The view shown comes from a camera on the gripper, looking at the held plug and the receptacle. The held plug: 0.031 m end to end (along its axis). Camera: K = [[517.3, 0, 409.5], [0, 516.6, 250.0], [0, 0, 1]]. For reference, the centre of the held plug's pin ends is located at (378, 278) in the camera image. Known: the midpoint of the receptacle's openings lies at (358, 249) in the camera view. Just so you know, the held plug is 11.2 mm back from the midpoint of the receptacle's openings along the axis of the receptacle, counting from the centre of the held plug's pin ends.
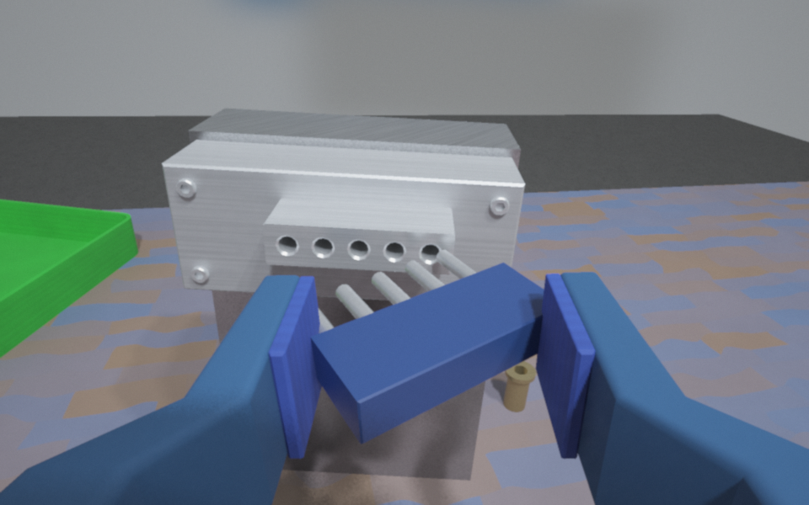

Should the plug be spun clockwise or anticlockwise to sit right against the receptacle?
clockwise

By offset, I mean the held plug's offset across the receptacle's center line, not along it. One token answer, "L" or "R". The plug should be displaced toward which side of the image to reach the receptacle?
L

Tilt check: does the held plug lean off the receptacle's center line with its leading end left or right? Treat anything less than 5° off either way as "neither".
Left

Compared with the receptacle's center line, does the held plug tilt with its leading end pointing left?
Yes

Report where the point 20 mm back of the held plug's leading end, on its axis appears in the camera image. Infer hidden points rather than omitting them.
(434, 332)

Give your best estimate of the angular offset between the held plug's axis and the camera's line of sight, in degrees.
43

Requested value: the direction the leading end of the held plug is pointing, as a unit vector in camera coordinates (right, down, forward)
[-0.54, -0.43, 0.72]

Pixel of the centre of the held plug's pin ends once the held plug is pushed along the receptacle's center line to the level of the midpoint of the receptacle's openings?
(382, 253)
